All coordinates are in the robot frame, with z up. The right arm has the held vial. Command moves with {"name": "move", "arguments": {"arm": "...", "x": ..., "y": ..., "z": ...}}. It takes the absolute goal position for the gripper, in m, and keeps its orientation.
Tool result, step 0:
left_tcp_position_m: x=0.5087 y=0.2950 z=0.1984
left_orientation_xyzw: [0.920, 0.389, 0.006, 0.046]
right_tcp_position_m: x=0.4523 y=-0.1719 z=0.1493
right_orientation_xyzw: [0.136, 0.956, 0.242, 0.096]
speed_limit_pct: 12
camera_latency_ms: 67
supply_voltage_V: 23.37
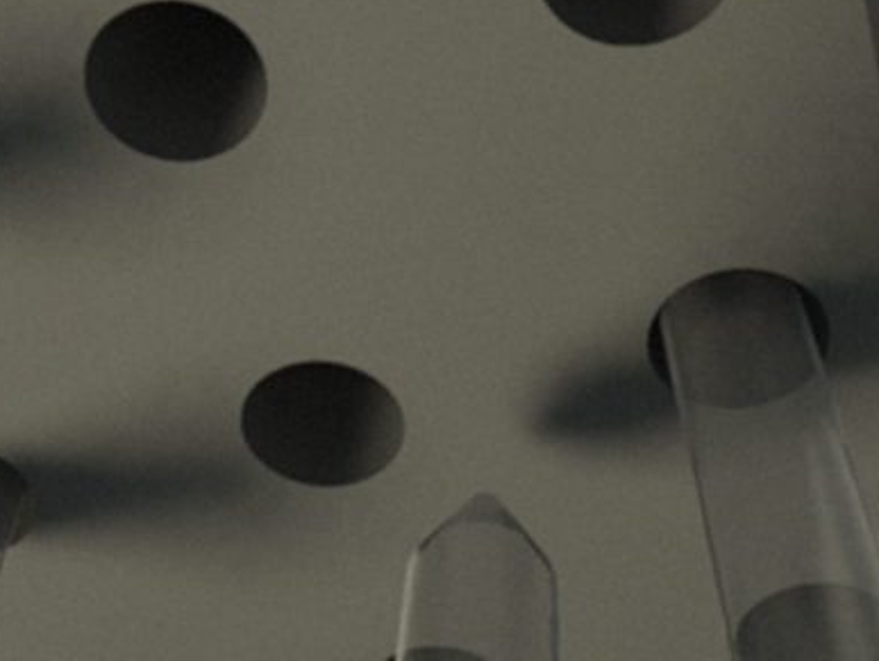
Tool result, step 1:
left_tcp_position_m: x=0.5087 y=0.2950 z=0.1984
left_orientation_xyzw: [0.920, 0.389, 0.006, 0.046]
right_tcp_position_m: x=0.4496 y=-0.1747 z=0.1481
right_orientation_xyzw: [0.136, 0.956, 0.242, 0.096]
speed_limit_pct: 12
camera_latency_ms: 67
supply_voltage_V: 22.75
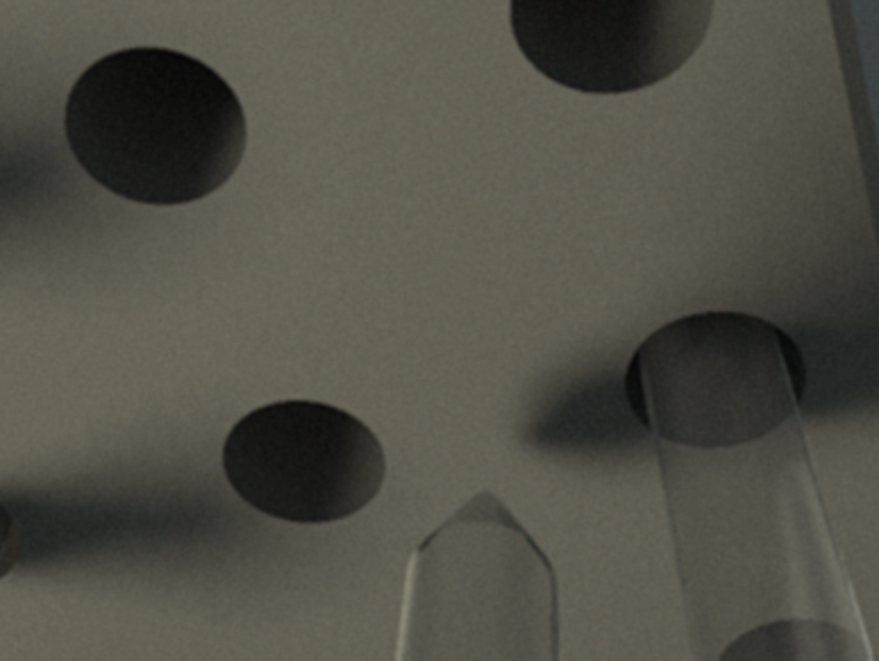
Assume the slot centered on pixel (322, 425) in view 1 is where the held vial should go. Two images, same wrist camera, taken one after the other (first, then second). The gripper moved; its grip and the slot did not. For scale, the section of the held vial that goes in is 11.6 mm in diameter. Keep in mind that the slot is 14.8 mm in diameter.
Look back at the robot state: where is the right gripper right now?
x=0.4496 y=-0.1747 z=0.1481
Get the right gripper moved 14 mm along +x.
{"name": "move", "arguments": {"arm": "right", "x": 0.4636, "y": -0.1747, "z": 0.1481}}
